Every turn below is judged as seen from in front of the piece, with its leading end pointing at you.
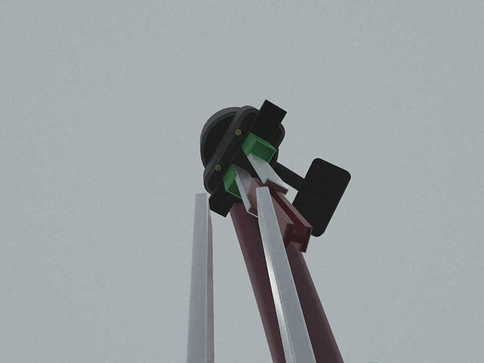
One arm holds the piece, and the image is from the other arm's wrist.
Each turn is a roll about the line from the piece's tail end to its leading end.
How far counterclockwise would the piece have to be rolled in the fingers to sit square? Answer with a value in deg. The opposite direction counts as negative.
-17

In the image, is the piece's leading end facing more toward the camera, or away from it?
Toward
